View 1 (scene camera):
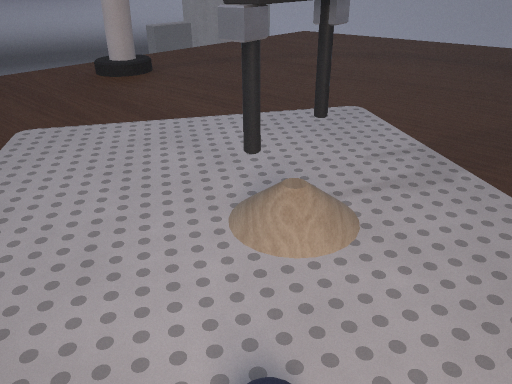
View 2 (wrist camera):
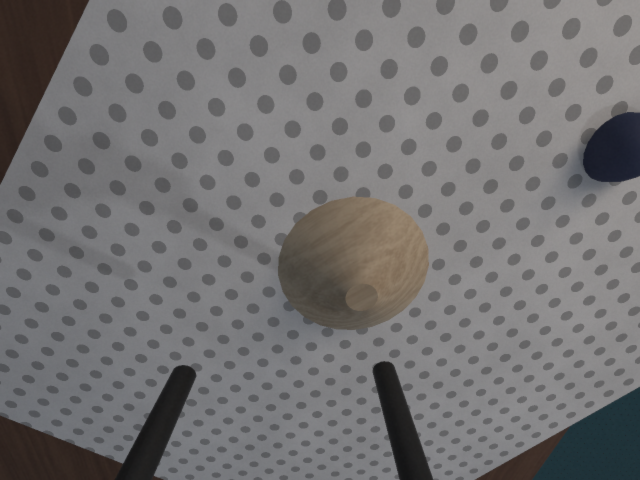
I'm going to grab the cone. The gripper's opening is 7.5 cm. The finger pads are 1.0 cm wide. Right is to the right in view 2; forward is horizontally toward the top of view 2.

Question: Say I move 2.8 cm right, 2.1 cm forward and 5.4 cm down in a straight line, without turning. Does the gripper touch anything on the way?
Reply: Yes
